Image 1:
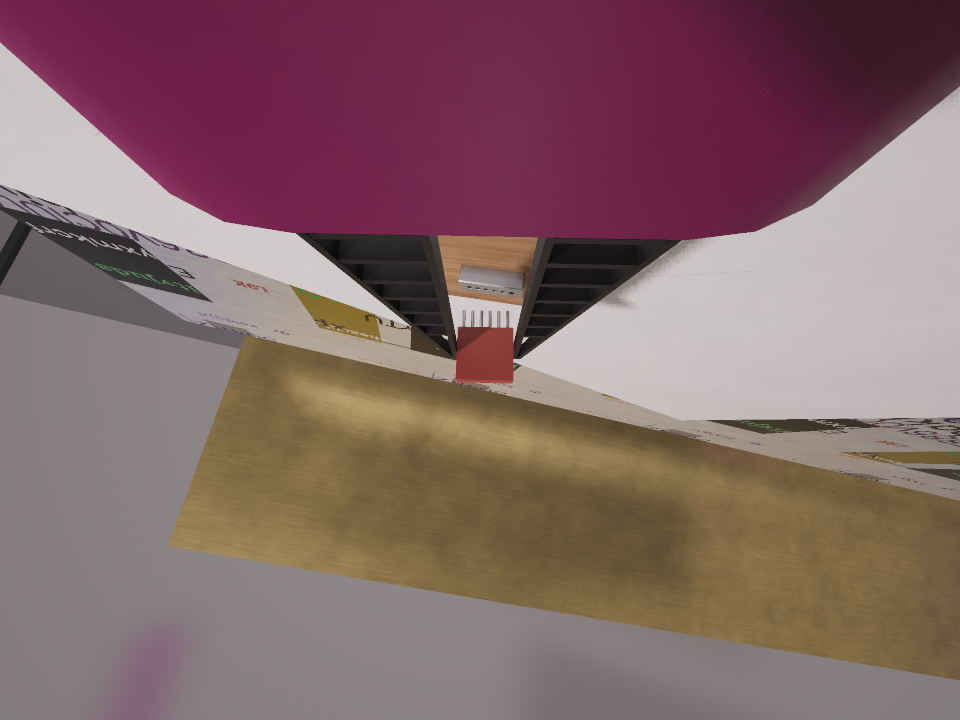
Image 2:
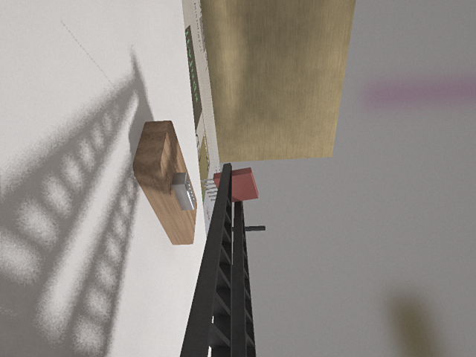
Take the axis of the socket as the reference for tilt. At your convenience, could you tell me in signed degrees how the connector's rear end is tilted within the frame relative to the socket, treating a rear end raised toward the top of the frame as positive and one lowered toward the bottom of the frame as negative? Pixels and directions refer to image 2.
+6.3°
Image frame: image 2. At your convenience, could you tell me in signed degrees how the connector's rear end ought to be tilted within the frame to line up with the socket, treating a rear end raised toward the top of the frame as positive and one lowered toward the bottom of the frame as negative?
-6.3°
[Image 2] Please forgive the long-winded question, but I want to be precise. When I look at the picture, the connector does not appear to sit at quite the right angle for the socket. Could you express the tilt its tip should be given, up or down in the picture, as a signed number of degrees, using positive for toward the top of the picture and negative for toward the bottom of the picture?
+6.3°
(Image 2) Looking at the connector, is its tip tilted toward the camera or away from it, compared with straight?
away
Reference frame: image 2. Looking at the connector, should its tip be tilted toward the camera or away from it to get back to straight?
toward
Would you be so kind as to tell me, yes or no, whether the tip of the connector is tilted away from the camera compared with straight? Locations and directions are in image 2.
Yes
